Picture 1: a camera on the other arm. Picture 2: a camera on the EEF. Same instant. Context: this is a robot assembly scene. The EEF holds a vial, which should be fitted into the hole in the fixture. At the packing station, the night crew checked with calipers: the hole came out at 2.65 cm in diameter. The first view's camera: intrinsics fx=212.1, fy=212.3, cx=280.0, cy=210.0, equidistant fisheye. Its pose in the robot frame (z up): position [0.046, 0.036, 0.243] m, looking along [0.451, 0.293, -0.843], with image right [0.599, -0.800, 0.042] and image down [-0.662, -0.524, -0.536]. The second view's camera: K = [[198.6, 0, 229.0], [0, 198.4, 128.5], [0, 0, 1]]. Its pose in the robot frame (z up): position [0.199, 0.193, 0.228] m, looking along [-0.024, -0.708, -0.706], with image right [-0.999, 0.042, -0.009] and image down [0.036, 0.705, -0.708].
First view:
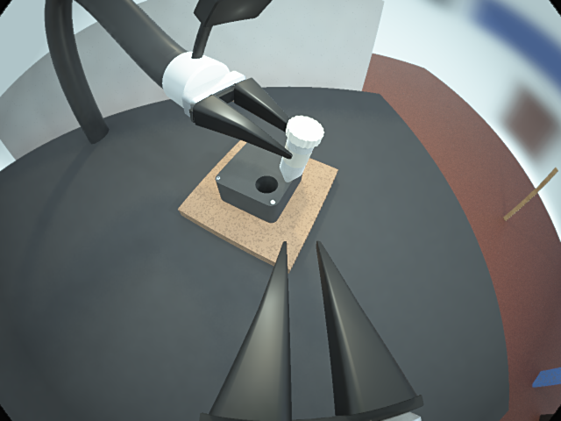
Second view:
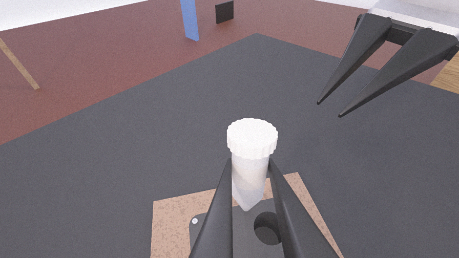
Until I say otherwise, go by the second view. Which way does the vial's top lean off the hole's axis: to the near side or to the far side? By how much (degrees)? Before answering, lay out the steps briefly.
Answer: Tip at x=246, y=207
50 mm back along its center line: x=249, y=167
If it were straight, that would be at x=249, y=177
The difference has a component of 9.9 px to the far side
At about 1.2 px/mm, that's 9.9 / 1.2 = 8.2 mm
Its top leans asin(8.2 / 50) = 9° that way, so its tip points to the near side
Answer: Far side, 9°
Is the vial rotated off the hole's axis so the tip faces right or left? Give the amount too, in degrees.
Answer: Right, 3°
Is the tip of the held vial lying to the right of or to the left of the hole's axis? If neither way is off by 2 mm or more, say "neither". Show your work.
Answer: Tip at x=246, y=207, hole at x=269, y=227
Gap along the axis ≈ 2.7 mm
Pushed straight in, it lands at x=245, y=209
Its miss has a component of 27.5 px left
Scale that way ≈ 1.21 px/mm
Offset = 27.5 / 1.21 = 22.7 mm
Answer: Left
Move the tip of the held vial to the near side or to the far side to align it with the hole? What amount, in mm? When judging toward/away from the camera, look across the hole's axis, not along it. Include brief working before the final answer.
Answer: The second view: tip at x=246, y=207, hole at x=269, y=227
The first view: tip at x=287, y=180, hole at x=266, y=184
Let g be the gap along the axis, d the offset away from the second view's camera, and s the offset to the right in the second view
s ≈ -22.7 mm
In the second view it looks 5.1 mm out along the axis: 0.36 g + 0.92 d + 0.16 s = 5.1
In the first view it looks 4.6 mm out along the axis: 0.64 g - 0.67 d - 0.38 s = 4.6
Solving: g = 2.6 mm, d = 8.5 mm
Answer: Near side, 8.5 mm
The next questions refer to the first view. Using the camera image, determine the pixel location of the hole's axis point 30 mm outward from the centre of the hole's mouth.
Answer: x=266, y=166
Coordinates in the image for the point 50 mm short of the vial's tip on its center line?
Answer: x=297, y=151
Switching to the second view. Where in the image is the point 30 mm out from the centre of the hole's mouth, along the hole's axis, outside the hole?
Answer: x=275, y=212
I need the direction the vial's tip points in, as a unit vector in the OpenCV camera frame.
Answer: [0.00, 0.82, 0.57]
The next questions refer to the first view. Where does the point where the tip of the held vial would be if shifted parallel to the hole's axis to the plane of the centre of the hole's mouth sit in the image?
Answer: x=287, y=181
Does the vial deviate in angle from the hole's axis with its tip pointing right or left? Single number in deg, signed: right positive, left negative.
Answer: -7
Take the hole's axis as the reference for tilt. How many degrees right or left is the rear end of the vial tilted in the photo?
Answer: 7° right.
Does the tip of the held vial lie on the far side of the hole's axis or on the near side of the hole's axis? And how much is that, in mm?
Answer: Far side, 5.5 mm
